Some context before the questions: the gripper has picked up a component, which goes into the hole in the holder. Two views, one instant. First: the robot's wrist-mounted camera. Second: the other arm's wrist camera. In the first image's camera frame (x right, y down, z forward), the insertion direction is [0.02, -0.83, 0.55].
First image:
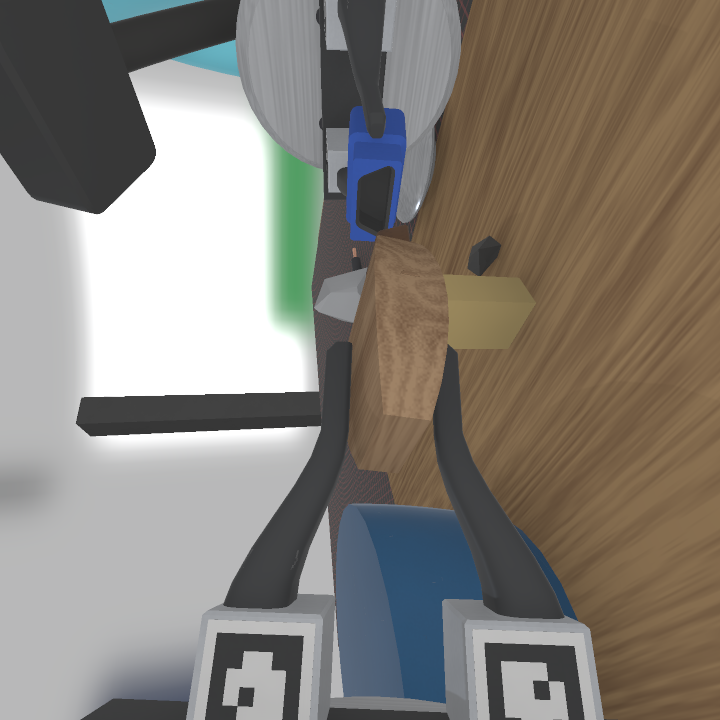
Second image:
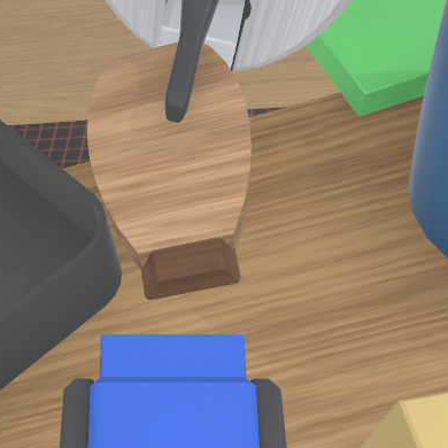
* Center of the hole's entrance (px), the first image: (373, 204)
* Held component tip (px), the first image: (384, 255)
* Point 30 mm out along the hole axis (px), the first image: (373, 287)
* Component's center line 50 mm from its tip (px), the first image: (390, 422)
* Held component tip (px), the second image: (191, 283)
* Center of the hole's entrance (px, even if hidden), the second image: (171, 347)
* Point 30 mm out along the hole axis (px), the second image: (170, 206)
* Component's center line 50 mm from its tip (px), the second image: (158, 81)
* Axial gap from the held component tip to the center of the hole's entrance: 14.7 mm
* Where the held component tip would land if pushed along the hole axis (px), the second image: (193, 354)
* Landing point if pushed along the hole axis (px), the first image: (383, 218)
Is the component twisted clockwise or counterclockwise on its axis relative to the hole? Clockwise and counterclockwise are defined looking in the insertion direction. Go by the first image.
Clockwise
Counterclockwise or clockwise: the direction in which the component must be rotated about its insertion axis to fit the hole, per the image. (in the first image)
counterclockwise
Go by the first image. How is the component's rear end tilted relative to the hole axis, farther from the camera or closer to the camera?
Closer
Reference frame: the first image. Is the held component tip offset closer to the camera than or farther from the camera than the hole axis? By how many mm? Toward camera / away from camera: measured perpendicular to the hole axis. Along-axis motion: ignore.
Farther, 4.5 mm
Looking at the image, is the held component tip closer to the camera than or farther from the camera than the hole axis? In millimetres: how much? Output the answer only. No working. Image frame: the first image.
Farther, 4.5 mm
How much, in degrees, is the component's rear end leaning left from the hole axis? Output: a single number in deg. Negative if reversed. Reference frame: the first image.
-1
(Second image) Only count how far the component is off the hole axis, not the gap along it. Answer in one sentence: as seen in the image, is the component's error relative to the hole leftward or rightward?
Its error is rightward.
